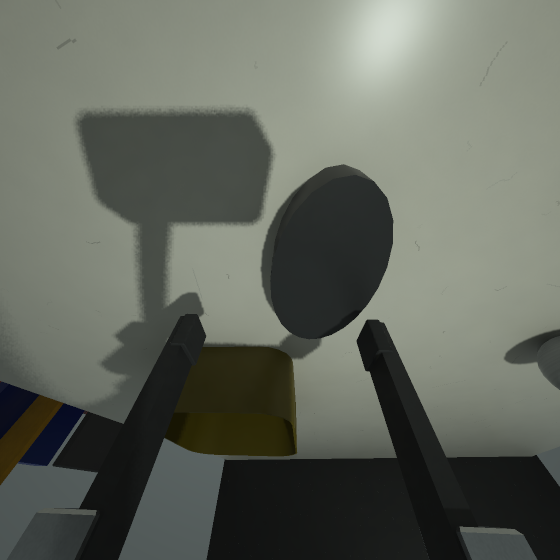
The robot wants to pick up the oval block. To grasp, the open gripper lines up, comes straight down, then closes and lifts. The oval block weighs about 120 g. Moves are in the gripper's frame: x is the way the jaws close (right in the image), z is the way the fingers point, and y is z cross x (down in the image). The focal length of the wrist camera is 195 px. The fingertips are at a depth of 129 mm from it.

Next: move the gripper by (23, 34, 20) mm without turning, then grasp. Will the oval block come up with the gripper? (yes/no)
no
